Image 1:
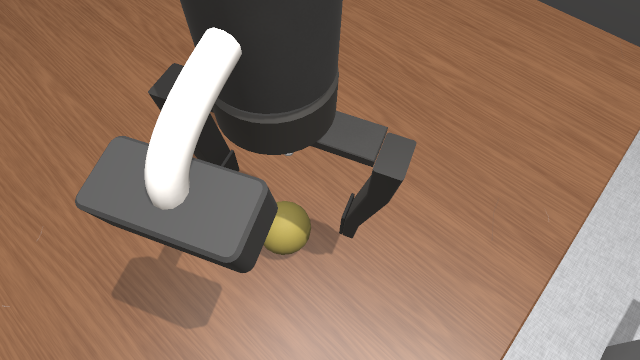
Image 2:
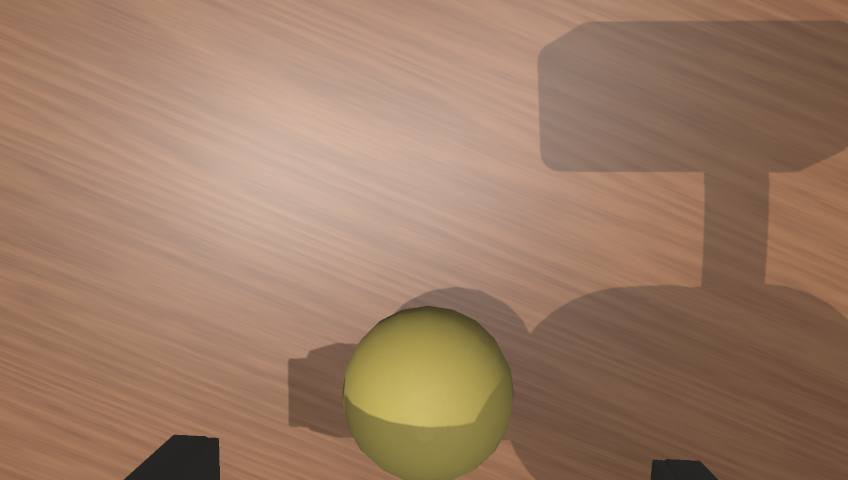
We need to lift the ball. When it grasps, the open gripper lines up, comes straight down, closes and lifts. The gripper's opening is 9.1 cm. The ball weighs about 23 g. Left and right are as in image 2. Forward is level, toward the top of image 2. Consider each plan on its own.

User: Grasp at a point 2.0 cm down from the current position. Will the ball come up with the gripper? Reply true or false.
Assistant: true

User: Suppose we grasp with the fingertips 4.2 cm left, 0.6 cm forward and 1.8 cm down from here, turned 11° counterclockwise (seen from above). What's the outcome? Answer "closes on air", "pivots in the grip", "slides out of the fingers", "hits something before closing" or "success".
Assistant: hits something before closing

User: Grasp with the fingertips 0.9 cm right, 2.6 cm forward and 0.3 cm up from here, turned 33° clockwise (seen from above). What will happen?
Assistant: The fingers miss it, and close on air.

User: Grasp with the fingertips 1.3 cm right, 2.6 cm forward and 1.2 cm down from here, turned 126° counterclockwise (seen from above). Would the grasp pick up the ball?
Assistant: No.

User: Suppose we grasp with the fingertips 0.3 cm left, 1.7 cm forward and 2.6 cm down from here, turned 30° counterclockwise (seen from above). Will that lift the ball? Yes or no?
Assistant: Yes

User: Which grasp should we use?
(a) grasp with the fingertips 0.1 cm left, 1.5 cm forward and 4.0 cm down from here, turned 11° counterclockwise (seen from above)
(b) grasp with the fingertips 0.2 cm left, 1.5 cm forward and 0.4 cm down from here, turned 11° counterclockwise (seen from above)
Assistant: (a)
